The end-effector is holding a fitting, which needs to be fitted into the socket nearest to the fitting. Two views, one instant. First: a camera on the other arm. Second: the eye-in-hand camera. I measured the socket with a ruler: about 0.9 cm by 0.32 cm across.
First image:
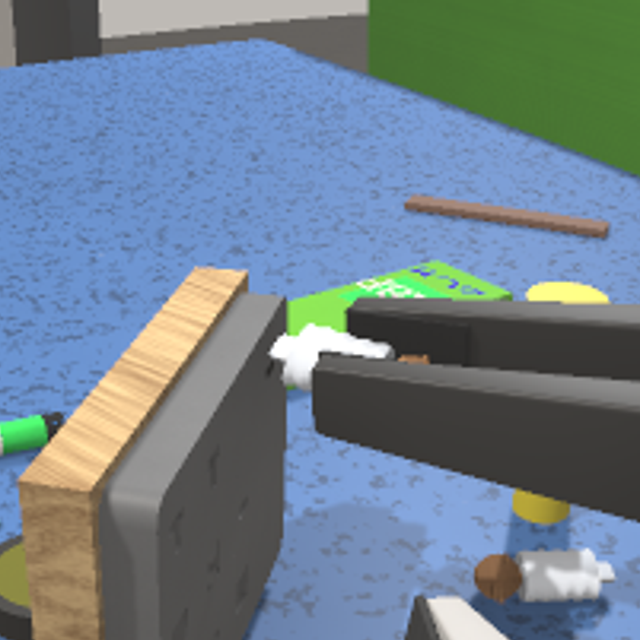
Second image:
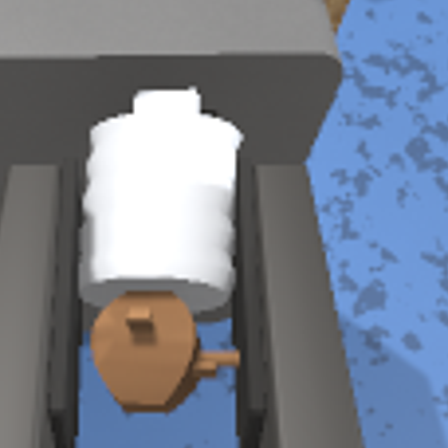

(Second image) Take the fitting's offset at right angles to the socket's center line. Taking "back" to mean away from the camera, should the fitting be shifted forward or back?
back

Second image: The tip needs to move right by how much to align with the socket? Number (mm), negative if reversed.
1.4

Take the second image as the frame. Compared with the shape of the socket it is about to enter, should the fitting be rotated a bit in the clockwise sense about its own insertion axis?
Yes

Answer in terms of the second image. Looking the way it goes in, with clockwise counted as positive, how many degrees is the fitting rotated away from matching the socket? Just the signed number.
-17.1

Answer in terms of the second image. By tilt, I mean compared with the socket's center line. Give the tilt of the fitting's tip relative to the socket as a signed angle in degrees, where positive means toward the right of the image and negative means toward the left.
+11.8°

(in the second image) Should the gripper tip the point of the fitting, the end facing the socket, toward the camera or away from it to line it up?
Away from it

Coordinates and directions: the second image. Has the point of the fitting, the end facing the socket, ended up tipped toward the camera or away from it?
Toward the camera

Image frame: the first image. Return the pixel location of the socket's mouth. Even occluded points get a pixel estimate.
(269, 370)

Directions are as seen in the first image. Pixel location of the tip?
(274, 347)

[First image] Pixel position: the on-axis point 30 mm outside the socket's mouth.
(393, 383)

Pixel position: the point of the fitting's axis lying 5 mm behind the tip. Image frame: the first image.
(294, 352)

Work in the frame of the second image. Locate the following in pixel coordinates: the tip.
(168, 94)

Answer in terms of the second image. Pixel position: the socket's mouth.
(183, 118)

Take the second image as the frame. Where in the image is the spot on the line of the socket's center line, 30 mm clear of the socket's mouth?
(220, 327)

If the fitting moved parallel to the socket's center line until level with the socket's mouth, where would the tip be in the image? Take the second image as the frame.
(165, 81)

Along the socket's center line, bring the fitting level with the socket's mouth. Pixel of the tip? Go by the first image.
(266, 346)
